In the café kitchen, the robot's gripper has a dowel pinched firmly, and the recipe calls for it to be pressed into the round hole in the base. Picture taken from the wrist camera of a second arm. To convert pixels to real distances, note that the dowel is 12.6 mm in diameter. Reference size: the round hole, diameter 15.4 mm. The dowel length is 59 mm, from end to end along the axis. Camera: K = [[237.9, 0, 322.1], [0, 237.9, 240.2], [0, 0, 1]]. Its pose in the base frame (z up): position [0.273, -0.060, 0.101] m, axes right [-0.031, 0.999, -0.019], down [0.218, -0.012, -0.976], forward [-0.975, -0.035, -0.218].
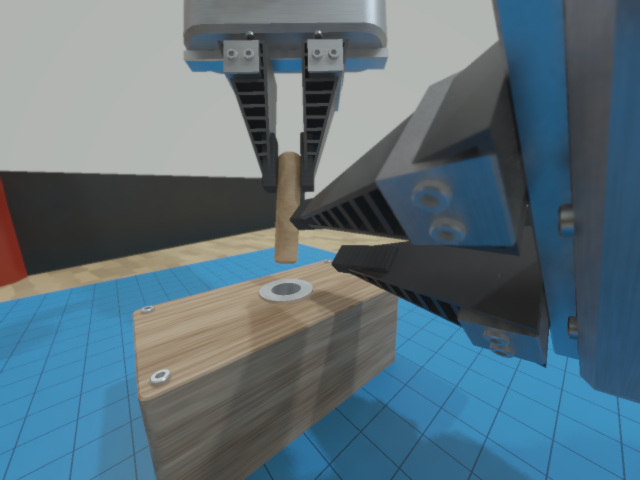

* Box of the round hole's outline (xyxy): [271, 282, 301, 295]
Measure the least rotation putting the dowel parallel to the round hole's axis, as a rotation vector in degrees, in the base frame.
[3, 15, 0]
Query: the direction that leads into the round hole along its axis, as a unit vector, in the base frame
[0.00, 0.00, -1.00]
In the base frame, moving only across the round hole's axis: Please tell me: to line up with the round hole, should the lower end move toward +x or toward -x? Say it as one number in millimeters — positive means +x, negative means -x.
7.3
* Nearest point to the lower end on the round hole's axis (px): (285, 268)
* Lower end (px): (285, 263)
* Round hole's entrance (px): (286, 288)
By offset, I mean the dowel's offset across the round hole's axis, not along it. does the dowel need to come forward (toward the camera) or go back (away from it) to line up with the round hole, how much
forward, 7.4 mm
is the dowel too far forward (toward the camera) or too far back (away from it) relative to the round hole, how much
too far back, 7.4 mm
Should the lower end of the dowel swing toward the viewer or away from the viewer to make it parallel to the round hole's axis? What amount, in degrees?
Away, 14°
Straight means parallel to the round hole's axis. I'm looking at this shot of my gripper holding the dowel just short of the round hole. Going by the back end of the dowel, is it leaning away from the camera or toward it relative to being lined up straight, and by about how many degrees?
Away from the camera, 14°
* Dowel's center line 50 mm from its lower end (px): (289, 171)
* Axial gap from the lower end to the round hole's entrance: 11.3 mm
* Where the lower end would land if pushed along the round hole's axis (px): (286, 283)
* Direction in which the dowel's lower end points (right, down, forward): [-0.04, 1.00, -0.03]
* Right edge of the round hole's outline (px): (301, 287)
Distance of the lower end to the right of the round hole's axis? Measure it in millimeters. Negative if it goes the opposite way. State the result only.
0.5
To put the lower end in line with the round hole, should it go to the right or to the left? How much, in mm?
Left, 0.5 mm
